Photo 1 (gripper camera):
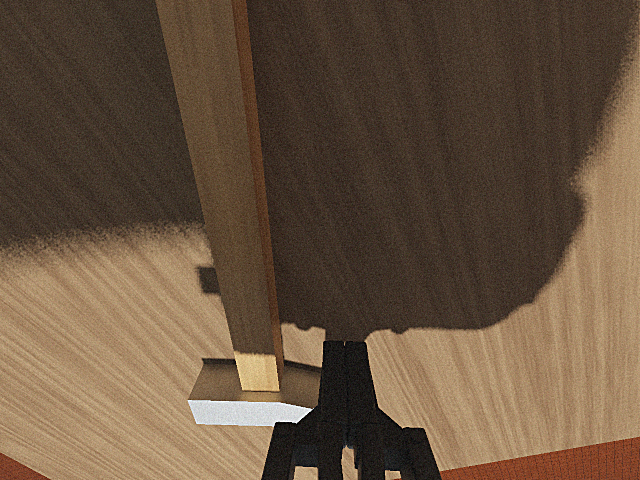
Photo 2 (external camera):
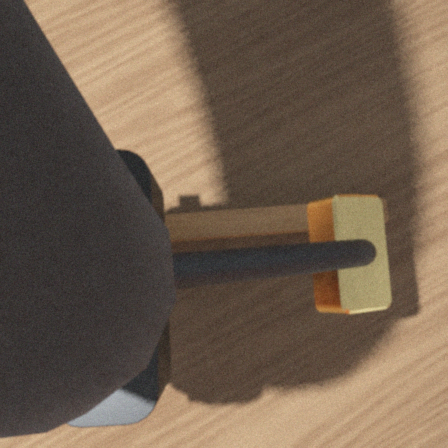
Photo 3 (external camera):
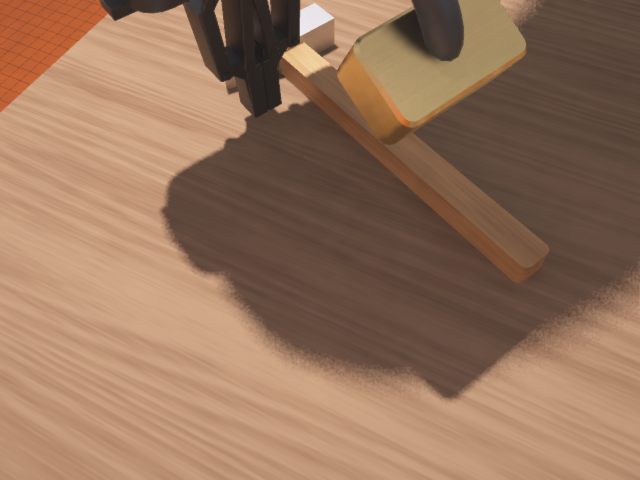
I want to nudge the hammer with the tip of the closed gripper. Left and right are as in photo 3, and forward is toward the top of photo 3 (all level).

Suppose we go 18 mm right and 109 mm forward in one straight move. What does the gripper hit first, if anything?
The hammer
